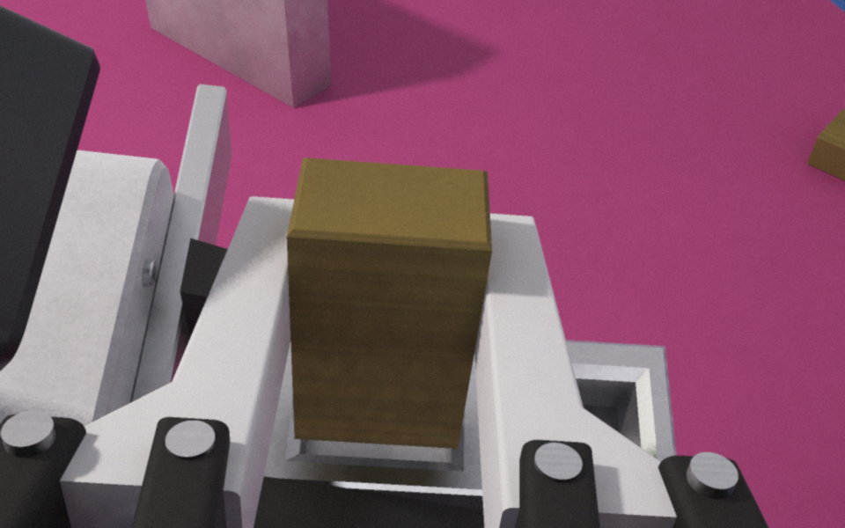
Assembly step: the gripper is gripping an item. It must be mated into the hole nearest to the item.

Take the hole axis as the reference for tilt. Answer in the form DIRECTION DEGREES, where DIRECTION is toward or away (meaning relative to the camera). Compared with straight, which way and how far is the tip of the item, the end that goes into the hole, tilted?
toward 18
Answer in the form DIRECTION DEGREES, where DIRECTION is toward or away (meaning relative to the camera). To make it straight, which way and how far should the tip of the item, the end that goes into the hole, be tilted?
away 18
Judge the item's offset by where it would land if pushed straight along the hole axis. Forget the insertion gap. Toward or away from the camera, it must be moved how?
Away from the camera
